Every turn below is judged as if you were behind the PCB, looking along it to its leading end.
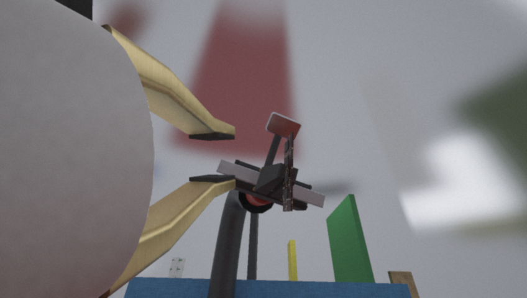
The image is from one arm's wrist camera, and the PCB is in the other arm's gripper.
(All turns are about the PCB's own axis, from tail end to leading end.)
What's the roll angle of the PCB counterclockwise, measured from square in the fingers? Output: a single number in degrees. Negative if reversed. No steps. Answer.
-14
